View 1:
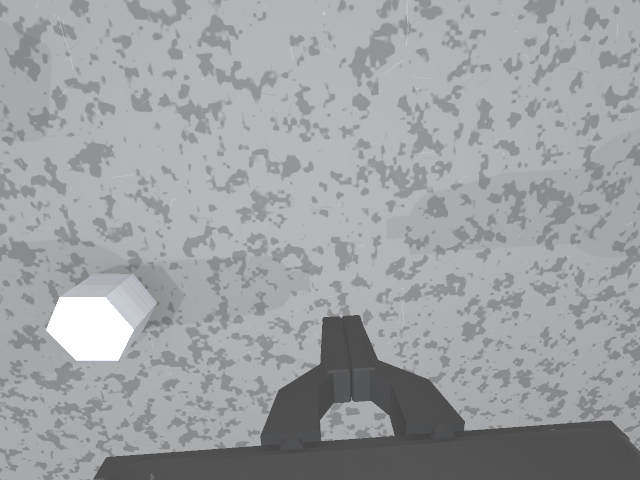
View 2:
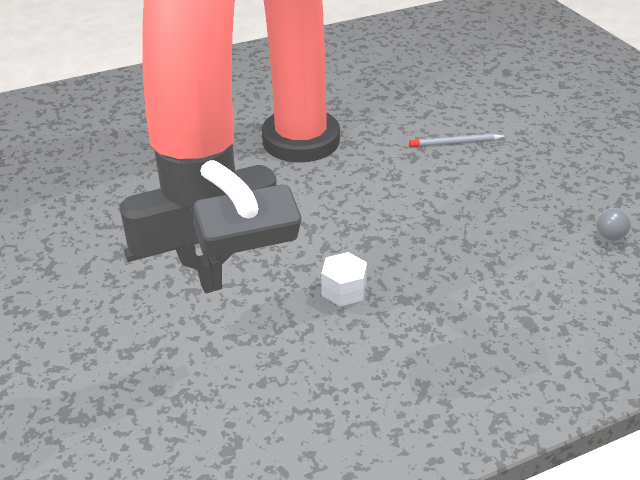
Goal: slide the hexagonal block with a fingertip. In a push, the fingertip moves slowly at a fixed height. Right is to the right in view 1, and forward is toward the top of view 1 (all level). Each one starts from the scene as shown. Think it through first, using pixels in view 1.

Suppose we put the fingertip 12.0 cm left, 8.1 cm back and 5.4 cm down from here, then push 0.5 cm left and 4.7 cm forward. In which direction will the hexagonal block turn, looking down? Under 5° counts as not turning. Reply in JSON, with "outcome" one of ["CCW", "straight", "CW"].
Center of mass: (105, 315)
Path: (138, 395) to (115, 331)
The line of the push goes through the center of mass.
That leaves almost no lever to turn it.
Answer: {"outcome": "straight"}

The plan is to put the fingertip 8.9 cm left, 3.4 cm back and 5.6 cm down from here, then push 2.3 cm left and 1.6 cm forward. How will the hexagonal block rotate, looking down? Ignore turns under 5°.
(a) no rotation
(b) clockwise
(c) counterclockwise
Center of mass: (105, 315)
Path: (179, 328) to (134, 304)
Looking along the push, its line passes 1.1 cm right of the center of mass.
Pushing on the right turns it counterclockwise.
Answer: c

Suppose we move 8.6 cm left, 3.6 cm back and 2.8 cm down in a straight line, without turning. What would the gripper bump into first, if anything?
Path of the gripper's tip: (341, 329) to (165, 362)
Height above the table: 6.5 cm to 3.7 cm
Nothing is in the way.
Answer: Nothing
